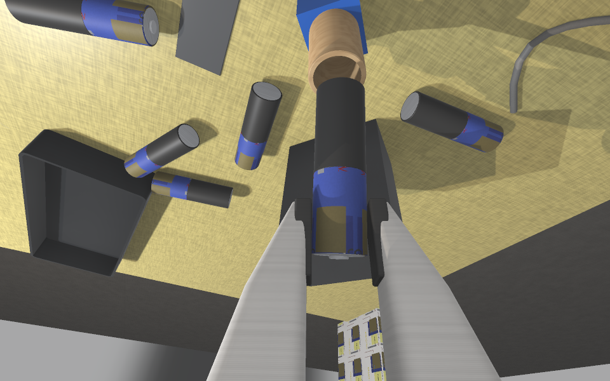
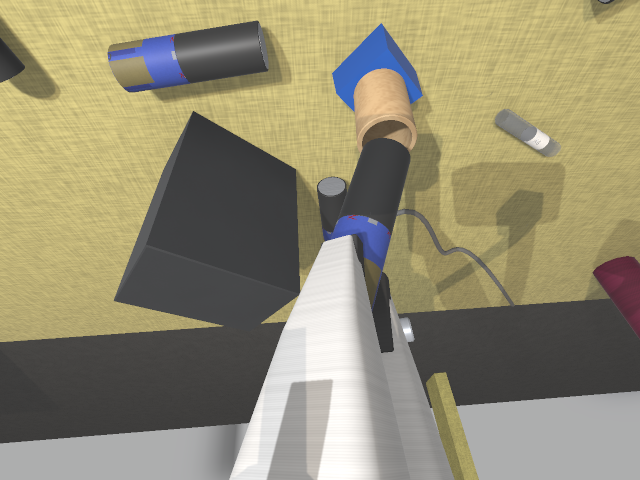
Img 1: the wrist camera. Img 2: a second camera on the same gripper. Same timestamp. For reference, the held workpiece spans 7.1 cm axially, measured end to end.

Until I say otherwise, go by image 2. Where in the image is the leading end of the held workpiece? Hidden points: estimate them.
(385, 156)
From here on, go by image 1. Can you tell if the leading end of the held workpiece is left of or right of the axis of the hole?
Right
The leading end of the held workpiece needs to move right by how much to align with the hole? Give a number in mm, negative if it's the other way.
-1.1
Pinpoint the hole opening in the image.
(337, 78)
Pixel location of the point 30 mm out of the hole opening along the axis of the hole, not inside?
(340, 125)
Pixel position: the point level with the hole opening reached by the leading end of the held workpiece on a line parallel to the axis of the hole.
(339, 81)
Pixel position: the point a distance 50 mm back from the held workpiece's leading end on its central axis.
(339, 203)
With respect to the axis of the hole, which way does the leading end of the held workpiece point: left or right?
Right
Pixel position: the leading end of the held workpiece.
(340, 91)
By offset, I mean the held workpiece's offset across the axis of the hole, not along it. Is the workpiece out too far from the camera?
Yes
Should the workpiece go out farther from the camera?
No
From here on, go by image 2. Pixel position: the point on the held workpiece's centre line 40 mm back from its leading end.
(362, 234)
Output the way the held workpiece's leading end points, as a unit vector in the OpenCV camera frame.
[0.31, -0.85, 0.43]
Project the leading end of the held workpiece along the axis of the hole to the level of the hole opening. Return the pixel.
(384, 145)
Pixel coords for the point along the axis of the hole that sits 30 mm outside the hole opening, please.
(394, 192)
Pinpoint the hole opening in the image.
(386, 141)
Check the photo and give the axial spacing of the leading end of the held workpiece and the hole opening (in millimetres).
7.3 mm
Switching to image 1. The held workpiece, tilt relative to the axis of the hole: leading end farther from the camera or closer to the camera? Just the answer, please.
Closer
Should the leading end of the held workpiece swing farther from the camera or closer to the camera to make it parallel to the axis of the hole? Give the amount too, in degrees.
Farther, 18°
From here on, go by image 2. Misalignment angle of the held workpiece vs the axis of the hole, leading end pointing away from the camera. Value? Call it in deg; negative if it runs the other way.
-2
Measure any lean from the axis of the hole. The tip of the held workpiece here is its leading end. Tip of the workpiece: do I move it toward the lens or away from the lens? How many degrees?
Away from the lens, 2°
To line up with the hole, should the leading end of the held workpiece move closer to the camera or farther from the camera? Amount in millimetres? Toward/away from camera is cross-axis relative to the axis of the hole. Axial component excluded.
Closer, 1.6 mm
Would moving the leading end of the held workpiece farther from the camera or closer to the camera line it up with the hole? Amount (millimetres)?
Closer, 1.6 mm
